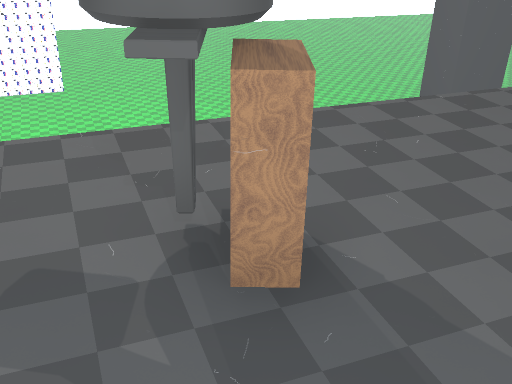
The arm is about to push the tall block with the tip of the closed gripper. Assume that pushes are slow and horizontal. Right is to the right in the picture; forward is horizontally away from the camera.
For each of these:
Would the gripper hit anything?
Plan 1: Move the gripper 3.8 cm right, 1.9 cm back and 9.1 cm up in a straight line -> Yes
